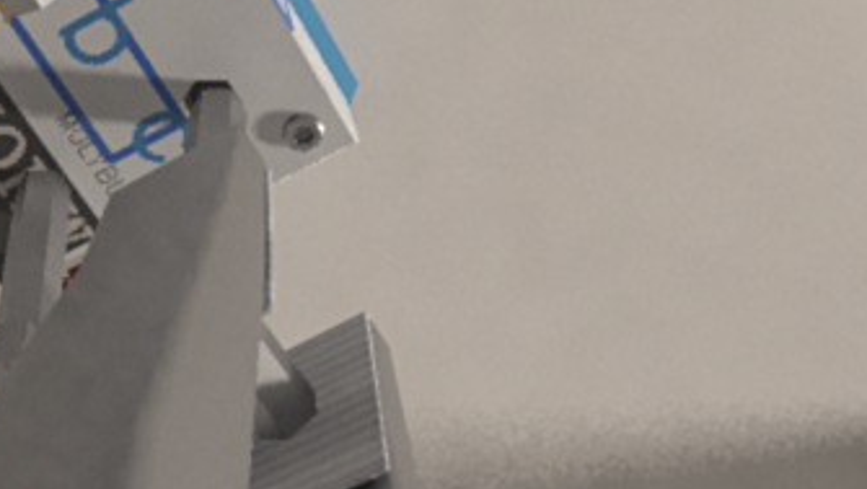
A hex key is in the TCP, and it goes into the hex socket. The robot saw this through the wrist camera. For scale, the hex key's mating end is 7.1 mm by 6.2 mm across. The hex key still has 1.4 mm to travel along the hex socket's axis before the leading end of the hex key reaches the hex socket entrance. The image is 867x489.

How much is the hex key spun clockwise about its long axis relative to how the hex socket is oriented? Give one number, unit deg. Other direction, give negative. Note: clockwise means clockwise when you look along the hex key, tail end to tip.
-2
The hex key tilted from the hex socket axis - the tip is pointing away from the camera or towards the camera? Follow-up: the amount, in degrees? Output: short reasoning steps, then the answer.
Tip at [217, 111]
10 mm back along its center line: [215, 146]
If it were straight, that would be at [222, 150]
The difference has a component of 4.7 px towards the camera
At about 7.55 px/mm, that's 4.7 / 7.55 = 0.6 mm
Its tail end leans asin(0.6 / 10) = 3° that way, so its tip points away from the camera
=> 3° away
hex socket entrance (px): [210, 104]
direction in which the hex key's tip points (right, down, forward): [0.00, -0.42, 0.91]
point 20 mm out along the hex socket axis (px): [220, 186]
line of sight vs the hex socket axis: 27°
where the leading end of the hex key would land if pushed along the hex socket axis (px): [217, 106]
